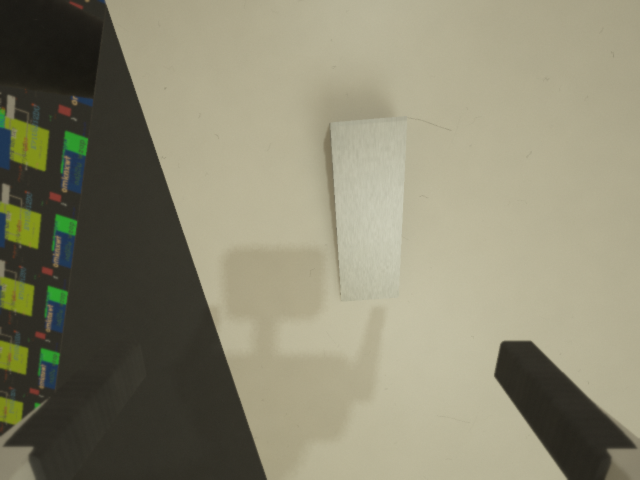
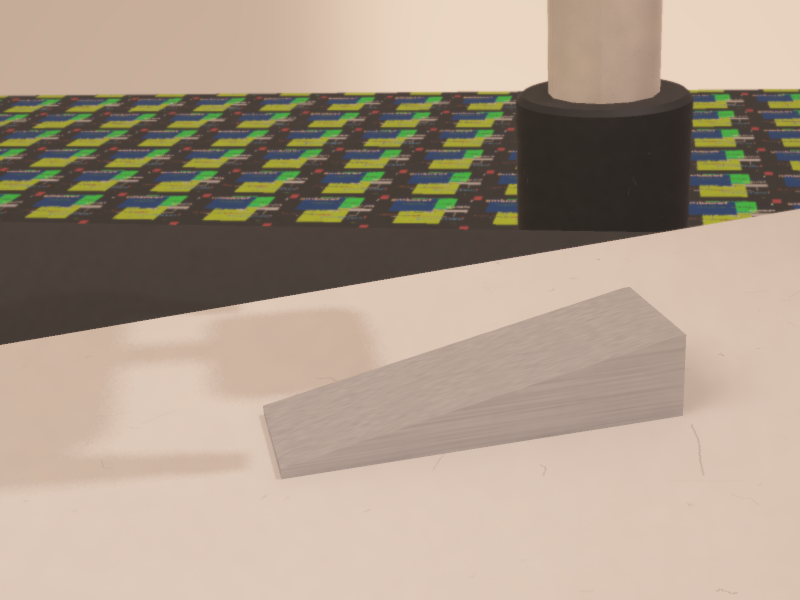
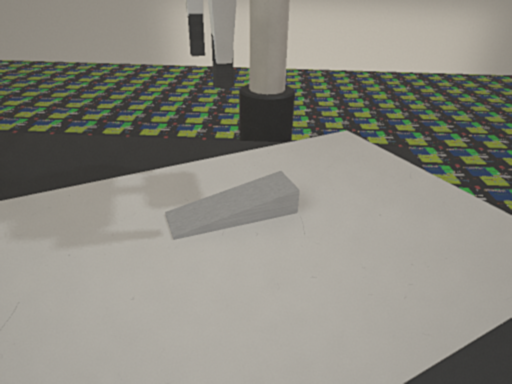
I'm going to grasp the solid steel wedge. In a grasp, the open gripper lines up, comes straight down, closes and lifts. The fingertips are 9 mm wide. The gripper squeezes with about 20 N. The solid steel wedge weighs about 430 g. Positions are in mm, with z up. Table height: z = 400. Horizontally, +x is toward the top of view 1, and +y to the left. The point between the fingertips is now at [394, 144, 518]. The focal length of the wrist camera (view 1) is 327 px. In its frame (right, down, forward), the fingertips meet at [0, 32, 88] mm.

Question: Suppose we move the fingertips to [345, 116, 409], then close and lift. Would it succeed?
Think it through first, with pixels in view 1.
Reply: Open fingertips: [289, 309] and [440, 309]
Their height above the table: 9 mm
Way in: clear.
Between the pads: nothing. They close 5 mm short of it.
Answer: No.

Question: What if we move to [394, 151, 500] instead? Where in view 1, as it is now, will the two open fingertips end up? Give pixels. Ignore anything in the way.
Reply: [151, 321] and [446, 321]

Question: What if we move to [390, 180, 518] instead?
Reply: [16, 370] and [362, 371]

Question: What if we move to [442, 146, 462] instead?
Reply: [191, 159] and [438, 160]

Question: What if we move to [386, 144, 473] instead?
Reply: [203, 303] and [437, 304]
